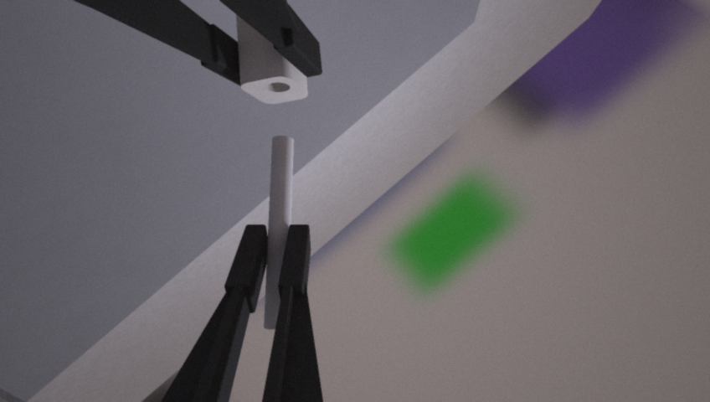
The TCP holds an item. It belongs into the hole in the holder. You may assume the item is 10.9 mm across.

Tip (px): [283, 139]
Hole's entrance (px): [278, 87]
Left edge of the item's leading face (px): [272, 138]
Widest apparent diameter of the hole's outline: 24 px
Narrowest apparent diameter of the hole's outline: 10 px
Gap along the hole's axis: 26.0 mm
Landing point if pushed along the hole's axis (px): [279, 90]
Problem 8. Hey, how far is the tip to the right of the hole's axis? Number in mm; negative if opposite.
0.5
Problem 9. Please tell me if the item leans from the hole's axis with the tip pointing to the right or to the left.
Right
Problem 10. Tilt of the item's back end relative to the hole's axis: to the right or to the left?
Left
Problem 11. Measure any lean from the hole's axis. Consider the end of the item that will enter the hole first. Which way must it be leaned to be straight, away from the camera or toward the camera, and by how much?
Toward the camera, 6°
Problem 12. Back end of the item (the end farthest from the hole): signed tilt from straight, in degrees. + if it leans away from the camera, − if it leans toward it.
-6°
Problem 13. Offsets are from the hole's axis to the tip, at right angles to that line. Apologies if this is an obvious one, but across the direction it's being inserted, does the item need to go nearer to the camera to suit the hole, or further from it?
nearer
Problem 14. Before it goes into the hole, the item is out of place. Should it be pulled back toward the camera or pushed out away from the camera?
Pulled back
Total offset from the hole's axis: 3.8 mm
